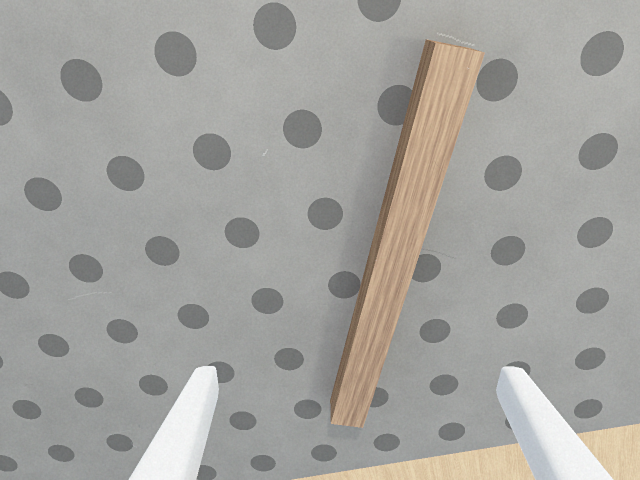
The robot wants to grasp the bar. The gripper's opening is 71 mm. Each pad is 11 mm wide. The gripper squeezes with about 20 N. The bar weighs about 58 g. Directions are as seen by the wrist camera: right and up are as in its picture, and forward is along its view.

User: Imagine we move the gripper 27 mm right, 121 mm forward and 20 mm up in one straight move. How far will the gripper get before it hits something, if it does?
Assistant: All the way

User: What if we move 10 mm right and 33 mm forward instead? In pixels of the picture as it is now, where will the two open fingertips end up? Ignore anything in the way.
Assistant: (272, 348) and (490, 348)

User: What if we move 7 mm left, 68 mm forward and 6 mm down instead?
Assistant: (239, 343) and (415, 343)

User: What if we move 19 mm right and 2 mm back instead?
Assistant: (293, 381) and (578, 381)

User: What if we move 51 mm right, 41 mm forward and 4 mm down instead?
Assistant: (394, 354) and (601, 354)

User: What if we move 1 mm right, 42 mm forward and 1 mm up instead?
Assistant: (247, 340) and (452, 340)

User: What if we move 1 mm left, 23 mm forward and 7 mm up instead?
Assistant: (229, 331) and (463, 331)
